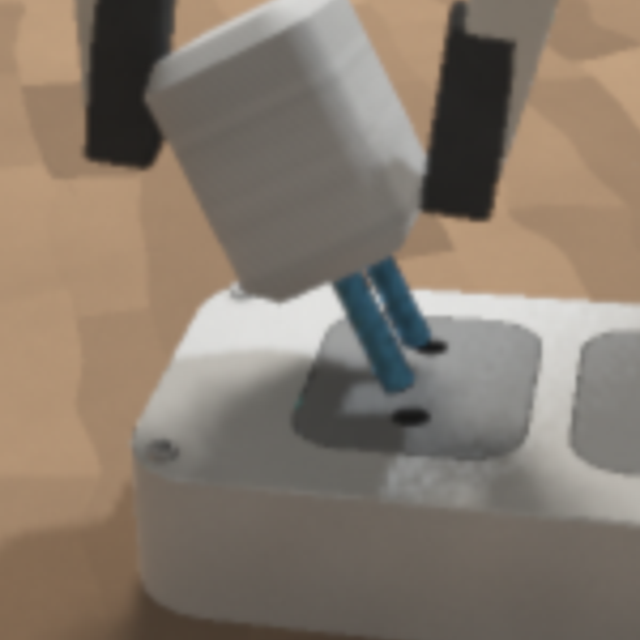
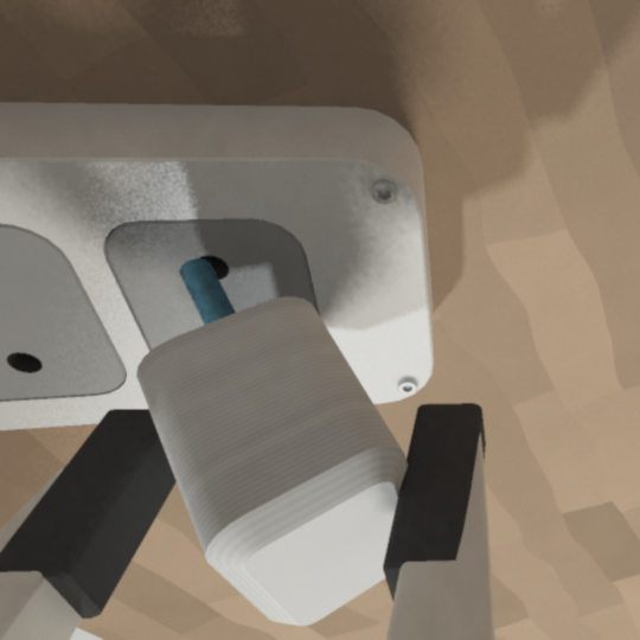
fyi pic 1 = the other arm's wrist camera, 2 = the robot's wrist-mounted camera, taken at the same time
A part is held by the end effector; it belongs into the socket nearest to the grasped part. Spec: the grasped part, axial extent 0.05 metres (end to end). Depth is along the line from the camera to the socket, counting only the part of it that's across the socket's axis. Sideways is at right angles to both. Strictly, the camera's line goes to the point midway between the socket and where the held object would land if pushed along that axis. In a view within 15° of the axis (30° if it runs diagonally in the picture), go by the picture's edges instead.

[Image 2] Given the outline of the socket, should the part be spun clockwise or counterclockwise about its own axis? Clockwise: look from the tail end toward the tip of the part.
clockwise

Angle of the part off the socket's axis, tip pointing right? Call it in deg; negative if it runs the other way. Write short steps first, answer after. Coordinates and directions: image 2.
Tip at (216, 307)
30 mm back along its center line: (284, 443)
If it were straight, that would be at (158, 453)
The difference has a component of 116.8 px right
At about 8.11 px/mm, that's 116.8 / 8.11 = 14.4 mm
Its tail end leans asin(14.4 / 30) = 29° that way, so its tip points left
So: -29

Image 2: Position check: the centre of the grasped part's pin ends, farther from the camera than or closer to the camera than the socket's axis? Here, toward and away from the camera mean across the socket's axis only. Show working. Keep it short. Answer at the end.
Image 2: tip at (216, 307), socket at (227, 311)
Image 1: tip at (411, 365), socket at (420, 380)
Let g be the gap along the axis, d the offset away from image 2's camera, and s the offset to the right in image 2
s ≈ -1.9 mm
In image 2 it looks -0.1 mm out along the axis: 0.67 g + 0.74 d + 0.01 s = -0.1
In image 1 it looks -1.3 mm across the axis (right is positive): 0.59 d - 0.81 s = -1.3
Solving: g = 5.2 mm, d = -4.8 mm
So: closer

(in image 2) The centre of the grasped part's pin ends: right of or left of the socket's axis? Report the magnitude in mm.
1.9 mm left
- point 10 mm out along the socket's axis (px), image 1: (420, 313)
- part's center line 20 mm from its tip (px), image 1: (342, 228)
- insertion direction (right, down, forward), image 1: [0.05, 0.91, 0.41]
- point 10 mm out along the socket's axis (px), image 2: (213, 350)
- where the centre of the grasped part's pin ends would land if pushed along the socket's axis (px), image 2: (223, 289)
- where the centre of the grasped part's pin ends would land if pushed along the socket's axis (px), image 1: (411, 399)

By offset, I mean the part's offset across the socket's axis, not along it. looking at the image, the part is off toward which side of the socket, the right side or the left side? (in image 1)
the left side

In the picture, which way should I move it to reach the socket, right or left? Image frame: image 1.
right

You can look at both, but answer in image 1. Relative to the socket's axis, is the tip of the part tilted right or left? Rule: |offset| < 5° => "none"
right
